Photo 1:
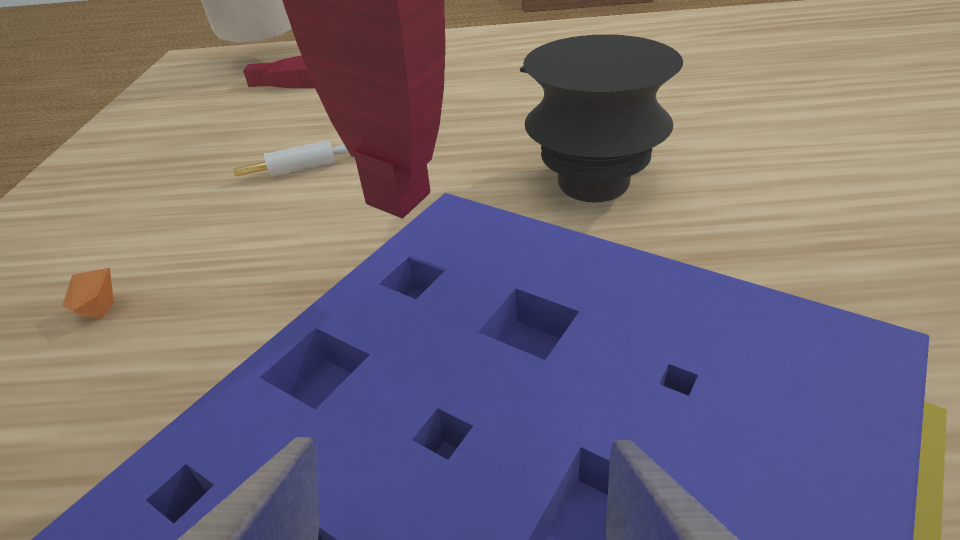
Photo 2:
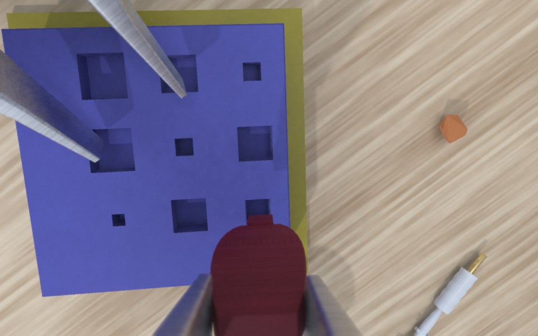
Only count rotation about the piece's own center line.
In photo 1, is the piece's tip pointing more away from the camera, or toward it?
away

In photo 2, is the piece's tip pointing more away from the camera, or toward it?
away

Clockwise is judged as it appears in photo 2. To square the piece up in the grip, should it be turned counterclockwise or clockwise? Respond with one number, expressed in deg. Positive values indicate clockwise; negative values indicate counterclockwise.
3

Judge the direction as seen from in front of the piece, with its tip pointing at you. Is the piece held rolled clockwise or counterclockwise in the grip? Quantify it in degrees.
clockwise, 3°
